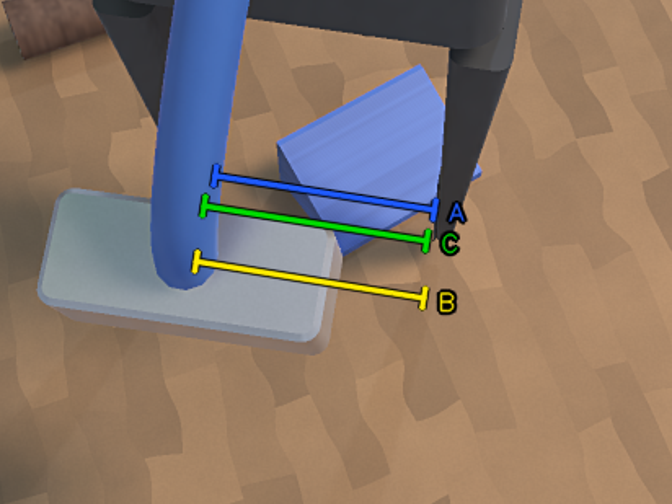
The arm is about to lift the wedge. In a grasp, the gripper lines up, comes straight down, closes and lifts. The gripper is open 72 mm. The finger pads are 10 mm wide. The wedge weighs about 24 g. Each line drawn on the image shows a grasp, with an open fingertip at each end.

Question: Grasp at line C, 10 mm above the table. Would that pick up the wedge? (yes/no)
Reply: no
